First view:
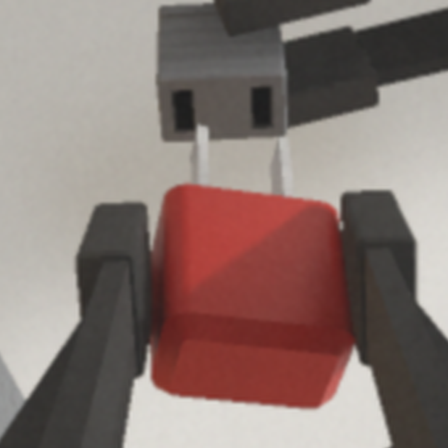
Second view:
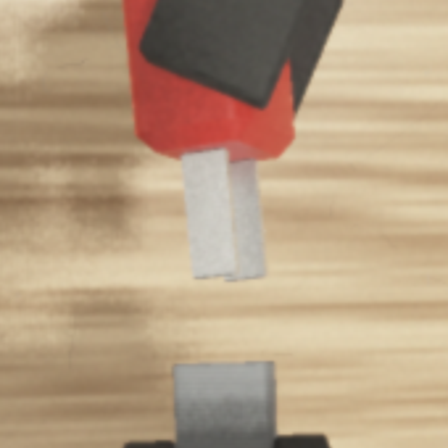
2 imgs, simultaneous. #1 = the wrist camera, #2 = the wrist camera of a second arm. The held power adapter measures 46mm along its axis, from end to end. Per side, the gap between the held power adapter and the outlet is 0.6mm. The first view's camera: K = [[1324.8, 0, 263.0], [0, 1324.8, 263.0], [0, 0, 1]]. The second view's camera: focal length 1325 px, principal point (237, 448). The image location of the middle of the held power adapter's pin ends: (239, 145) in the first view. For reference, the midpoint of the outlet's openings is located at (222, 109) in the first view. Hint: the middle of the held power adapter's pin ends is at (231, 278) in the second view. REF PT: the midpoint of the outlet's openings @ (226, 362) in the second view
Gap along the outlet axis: 11.6 mm
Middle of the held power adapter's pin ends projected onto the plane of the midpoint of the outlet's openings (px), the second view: (234, 362)
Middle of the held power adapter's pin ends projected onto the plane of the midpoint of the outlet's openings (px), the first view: (236, 102)
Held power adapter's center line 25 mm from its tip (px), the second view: (214, 97)

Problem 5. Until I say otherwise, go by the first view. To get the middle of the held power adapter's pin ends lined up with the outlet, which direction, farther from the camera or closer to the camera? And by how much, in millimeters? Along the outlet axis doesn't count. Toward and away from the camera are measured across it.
Farther, 1.3 mm

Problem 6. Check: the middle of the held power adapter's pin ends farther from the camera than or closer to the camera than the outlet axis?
Closer

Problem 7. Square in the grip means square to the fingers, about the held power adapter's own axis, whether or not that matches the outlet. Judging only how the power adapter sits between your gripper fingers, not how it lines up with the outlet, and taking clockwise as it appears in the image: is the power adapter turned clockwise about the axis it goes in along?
Yes

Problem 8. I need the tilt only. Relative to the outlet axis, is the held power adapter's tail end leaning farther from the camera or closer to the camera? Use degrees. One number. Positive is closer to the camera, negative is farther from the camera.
-4
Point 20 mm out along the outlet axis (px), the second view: (222, 220)
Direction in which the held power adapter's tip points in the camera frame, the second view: [0.09, 0.99, 0.07]
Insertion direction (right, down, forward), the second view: [0.03, 1.00, 0.06]

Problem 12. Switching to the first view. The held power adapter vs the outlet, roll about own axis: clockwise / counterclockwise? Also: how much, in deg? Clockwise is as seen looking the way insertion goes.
Clockwise, 14°

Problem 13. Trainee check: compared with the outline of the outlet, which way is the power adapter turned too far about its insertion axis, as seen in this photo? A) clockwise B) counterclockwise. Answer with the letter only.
A
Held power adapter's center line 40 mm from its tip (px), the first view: (250, 340)
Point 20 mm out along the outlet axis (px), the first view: (225, 186)

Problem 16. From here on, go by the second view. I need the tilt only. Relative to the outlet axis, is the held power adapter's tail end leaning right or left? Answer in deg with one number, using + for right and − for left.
-4

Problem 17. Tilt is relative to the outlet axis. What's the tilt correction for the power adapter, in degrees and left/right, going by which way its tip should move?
4° left
